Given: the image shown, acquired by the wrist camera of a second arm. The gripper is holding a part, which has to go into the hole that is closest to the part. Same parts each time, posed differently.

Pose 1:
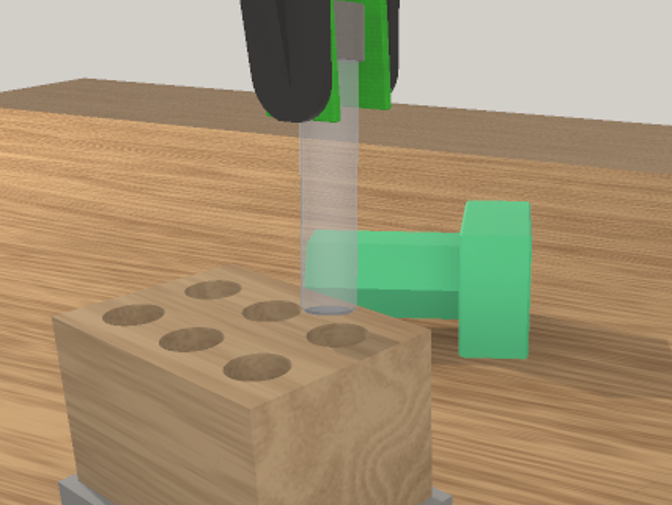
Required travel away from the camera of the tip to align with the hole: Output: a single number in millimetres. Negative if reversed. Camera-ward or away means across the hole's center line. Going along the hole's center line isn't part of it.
-1.6

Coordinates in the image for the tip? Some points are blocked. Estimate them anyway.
(328, 310)

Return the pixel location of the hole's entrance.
(337, 334)

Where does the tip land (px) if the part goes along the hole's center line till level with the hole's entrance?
(329, 332)

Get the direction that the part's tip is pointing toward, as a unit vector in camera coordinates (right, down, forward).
[-0.03, 0.98, 0.21]

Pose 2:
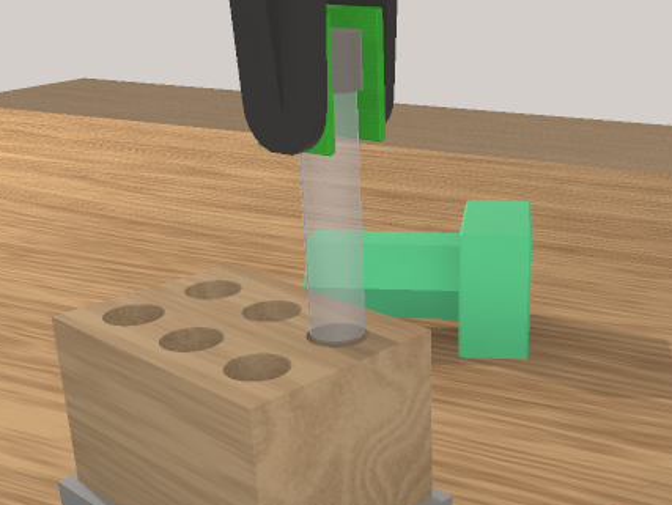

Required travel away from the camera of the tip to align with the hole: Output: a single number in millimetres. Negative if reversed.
0.0

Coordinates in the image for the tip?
(337, 334)

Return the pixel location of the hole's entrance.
(337, 334)

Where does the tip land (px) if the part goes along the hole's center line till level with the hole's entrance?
(337, 334)

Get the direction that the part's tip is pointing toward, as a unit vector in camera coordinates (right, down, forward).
[-0.01, 0.93, 0.37]

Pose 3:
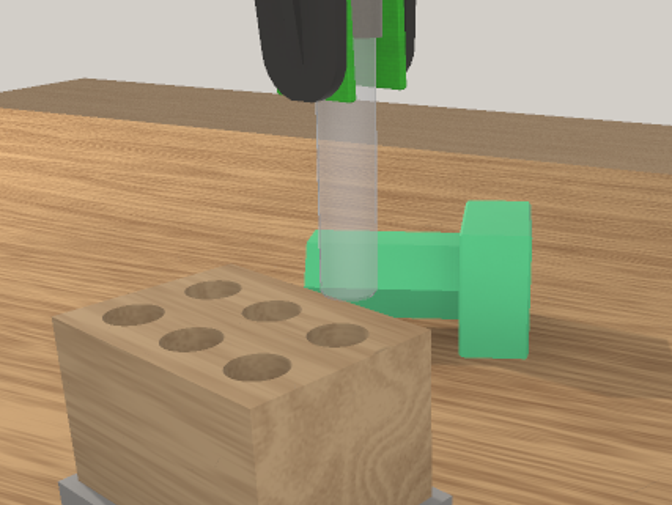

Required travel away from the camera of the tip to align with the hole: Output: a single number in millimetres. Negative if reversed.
+2.3

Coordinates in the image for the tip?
(348, 293)

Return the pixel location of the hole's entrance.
(337, 334)

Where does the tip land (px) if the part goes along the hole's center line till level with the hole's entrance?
(350, 337)

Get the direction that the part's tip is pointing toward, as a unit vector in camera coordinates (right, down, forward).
[-0.03, 0.94, 0.34]
